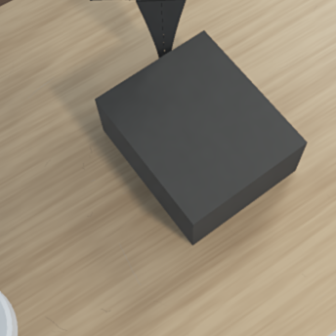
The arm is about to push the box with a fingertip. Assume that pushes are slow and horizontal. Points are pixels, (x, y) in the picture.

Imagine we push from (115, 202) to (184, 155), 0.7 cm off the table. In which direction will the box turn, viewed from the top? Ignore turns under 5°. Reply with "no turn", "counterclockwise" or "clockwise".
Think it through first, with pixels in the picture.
In the picture, it goes mostly right.
The center of mass is at (198, 135). Projected to the push's height, it's at (198, 146).
The push's line passes through the center of mass.
Pushing right, through the center of mass, slides it with almost no turn.
Answer: no turn
